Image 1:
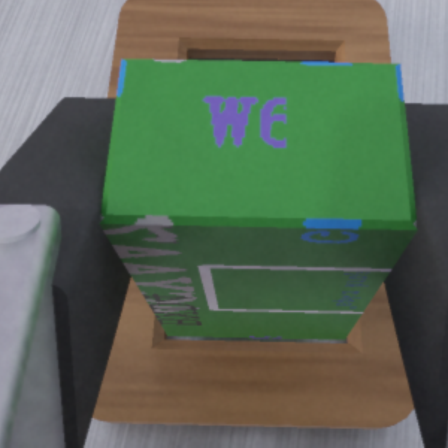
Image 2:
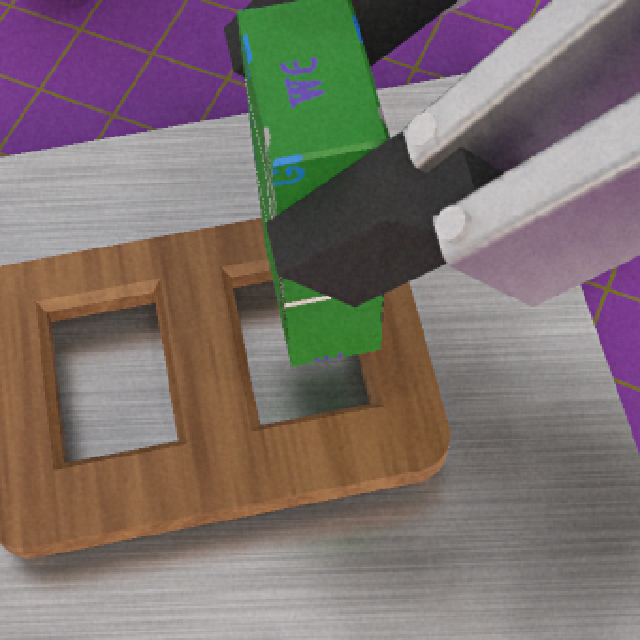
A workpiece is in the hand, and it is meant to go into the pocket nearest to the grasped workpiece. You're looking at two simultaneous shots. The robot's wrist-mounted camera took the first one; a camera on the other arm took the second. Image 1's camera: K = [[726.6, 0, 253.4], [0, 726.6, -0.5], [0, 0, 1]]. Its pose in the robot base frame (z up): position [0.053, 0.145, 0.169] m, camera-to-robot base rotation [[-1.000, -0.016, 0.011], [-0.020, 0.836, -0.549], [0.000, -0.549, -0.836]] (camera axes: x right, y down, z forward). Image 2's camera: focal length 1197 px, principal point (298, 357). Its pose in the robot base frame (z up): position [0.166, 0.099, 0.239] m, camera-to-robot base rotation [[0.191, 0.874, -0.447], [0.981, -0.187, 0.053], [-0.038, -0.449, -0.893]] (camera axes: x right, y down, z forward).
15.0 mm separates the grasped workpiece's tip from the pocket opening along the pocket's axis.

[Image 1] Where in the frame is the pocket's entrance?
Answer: (258, 275)

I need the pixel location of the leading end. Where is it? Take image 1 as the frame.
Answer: (257, 284)

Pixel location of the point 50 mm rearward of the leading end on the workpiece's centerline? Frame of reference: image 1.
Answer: (258, 185)

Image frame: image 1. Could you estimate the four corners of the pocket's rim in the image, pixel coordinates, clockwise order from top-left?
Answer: (172, 214), (345, 217), (351, 341), (162, 337)

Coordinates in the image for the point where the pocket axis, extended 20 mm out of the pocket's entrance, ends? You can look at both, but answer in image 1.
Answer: (258, 247)

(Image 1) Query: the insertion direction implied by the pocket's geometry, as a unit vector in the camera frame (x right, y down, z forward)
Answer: [0.00, 0.55, 0.84]

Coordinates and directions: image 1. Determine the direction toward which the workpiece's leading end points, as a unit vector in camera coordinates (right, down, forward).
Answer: [0.00, 0.55, 0.84]

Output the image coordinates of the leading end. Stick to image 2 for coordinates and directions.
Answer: (320, 293)

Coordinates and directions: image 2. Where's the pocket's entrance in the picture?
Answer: (299, 334)

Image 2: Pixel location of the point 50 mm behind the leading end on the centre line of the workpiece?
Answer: (314, 133)

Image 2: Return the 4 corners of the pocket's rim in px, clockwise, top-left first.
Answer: (230, 273), (336, 253), (372, 399), (259, 421)

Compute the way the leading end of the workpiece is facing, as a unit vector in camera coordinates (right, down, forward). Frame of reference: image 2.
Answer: [0.04, 0.45, 0.89]

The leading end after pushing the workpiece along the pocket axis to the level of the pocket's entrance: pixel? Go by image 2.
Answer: (322, 330)

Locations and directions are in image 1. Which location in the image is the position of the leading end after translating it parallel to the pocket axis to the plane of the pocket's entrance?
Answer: (256, 301)

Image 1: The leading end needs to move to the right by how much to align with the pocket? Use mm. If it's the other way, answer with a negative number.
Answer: 0.2

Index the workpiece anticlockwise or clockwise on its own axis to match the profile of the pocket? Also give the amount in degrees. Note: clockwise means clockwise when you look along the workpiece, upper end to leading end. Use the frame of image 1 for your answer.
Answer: 0°

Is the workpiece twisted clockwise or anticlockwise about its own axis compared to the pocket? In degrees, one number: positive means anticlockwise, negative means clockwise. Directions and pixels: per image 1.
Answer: 0

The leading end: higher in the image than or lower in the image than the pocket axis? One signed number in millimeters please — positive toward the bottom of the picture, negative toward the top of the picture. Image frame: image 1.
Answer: 4.8

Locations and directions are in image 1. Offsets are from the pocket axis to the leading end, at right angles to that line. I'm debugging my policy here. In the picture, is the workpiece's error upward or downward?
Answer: Downward

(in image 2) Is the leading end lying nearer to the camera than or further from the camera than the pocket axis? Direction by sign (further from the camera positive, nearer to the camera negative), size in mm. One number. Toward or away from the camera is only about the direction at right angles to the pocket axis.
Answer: 0.5
